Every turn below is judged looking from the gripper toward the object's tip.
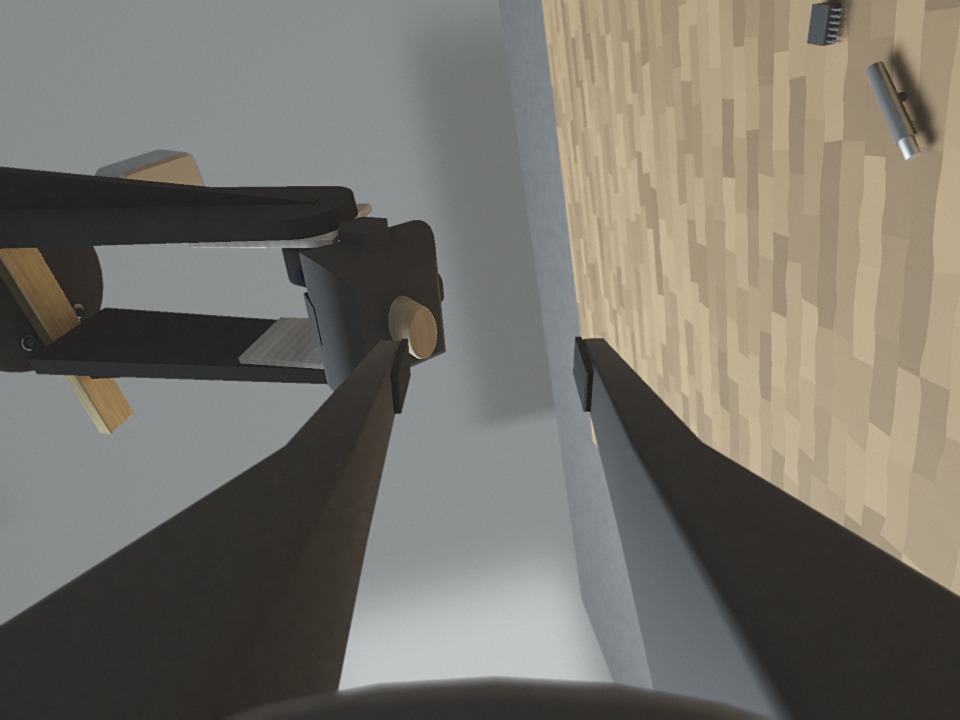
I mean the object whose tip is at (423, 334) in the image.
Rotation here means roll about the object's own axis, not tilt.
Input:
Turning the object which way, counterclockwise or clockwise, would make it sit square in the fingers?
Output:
clockwise
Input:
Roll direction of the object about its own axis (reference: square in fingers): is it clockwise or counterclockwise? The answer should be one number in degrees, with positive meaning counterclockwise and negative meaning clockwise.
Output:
6
